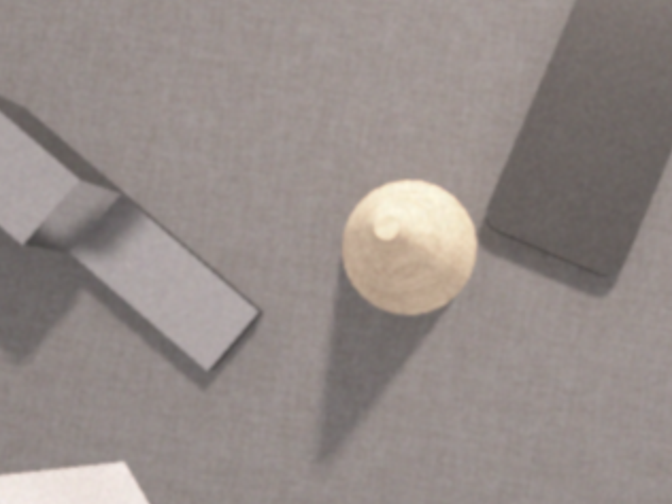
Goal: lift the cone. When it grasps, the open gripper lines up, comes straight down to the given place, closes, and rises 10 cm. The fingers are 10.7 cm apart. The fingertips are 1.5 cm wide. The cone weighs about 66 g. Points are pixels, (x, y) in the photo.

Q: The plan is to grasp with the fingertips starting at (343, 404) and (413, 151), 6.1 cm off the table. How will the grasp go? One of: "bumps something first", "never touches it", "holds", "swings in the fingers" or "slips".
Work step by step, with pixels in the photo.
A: Way in: clear.
The fingers overlap it by 2.2 cm from their tips.
Width at the pads: 2.3 cm
Once gripped, the pads press on it about 20° from head-on.
Weight: about 66 g
Center of mass: (403, 242), 0.1 cm horizontally from the middle of where it's gripped
The pads can hold that.
Answer: holds
